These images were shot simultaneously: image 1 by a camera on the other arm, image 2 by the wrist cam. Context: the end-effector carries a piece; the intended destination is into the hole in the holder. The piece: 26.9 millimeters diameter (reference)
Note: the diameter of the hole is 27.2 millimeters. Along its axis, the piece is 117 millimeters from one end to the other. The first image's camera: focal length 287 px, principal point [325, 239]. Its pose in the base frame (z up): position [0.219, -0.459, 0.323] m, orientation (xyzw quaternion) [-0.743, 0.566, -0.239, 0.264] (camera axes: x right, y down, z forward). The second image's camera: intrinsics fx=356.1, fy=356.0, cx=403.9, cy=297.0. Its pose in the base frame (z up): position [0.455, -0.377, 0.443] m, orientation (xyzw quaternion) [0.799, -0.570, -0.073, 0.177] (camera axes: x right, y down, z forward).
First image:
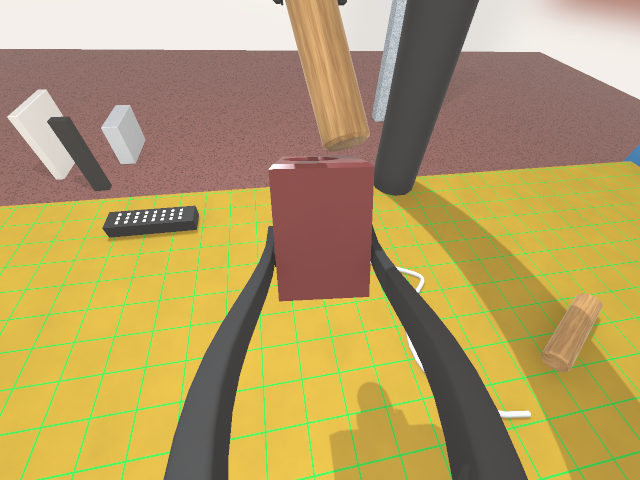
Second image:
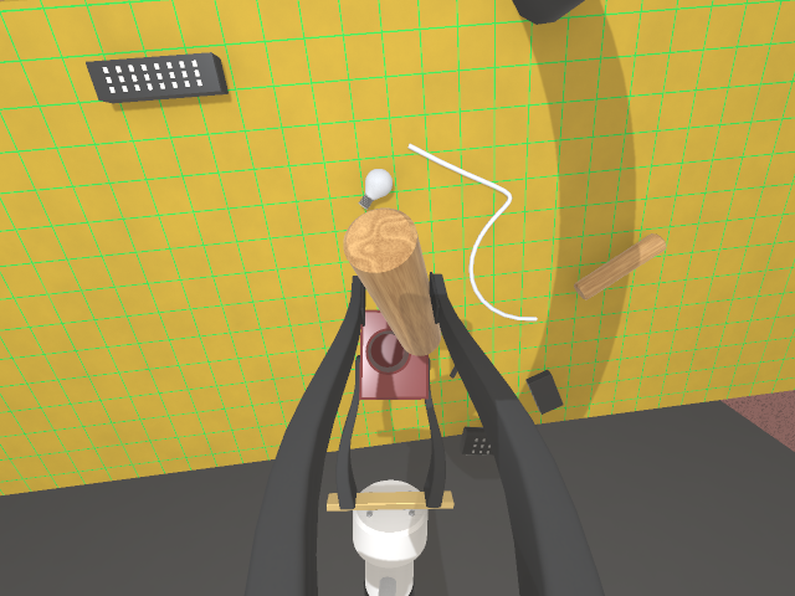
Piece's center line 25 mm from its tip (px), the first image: [335, 99]
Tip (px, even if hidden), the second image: [420, 336]
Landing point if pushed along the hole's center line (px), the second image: [419, 336]
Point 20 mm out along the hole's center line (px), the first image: [309, 117]
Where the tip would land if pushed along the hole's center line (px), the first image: [347, 156]
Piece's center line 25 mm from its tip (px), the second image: [415, 323]
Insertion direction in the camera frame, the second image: [-0.06, 0.14, 0.99]
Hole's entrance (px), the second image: [388, 351]
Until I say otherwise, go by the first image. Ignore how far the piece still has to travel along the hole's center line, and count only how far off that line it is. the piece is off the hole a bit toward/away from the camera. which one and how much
away, 11 mm
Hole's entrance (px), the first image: [311, 158]
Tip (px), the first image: [347, 144]
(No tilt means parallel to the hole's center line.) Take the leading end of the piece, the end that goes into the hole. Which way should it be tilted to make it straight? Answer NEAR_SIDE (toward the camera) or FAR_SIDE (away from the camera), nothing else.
FAR_SIDE
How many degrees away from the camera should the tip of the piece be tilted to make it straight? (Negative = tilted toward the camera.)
15.0°
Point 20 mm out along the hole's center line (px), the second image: [389, 351]
